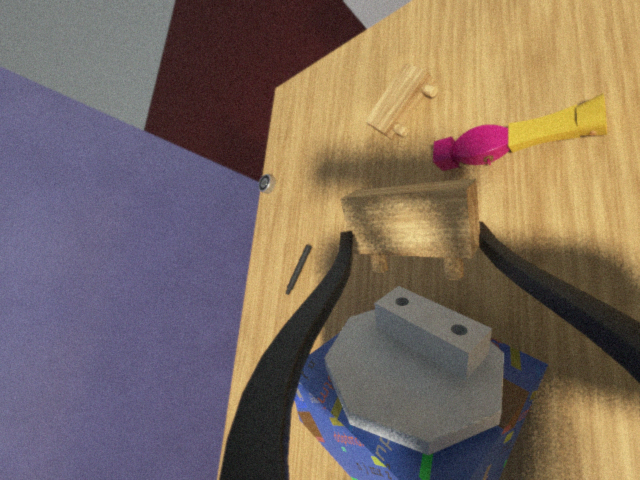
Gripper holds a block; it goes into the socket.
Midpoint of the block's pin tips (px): (414, 273)
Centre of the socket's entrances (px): (428, 314)
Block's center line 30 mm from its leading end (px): (405, 206)
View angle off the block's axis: 64°
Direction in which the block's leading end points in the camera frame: [0.22, 0.92, 0.33]
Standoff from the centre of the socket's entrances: 32.5 mm
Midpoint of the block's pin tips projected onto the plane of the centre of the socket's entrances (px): (414, 331)

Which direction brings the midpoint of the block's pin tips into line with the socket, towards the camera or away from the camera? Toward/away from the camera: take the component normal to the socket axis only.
Away

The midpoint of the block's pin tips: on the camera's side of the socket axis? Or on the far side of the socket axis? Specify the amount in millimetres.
Camera's side, 12.8 mm

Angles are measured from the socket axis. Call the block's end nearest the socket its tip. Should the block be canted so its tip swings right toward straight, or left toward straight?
Left

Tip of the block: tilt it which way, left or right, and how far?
8° to the left

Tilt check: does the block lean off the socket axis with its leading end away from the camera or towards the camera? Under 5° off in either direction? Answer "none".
Towards

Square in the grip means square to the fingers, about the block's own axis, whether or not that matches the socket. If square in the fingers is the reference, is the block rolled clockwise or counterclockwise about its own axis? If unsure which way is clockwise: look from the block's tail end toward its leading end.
Clockwise

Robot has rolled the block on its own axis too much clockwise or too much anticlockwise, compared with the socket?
anticlockwise
